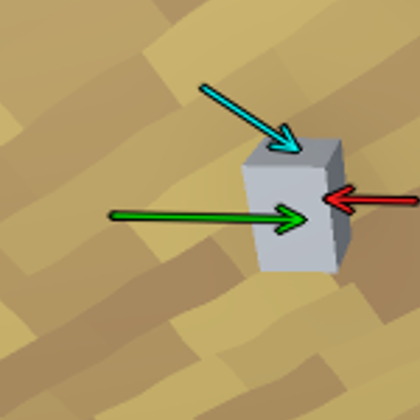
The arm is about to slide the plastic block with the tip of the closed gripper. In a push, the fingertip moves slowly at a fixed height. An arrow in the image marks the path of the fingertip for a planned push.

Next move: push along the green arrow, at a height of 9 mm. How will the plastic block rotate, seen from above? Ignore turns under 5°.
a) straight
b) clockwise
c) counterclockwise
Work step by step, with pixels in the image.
The push goes from (112, 215) to (301, 219).
In the image, it goes mostly right.
The center of mass is at (301, 204). Projected to the push's height, it's at (303, 199).
The push's line passes below the center of mass.
Pushing right, below the center of mass, turns it counterclockwise.
Answer: c
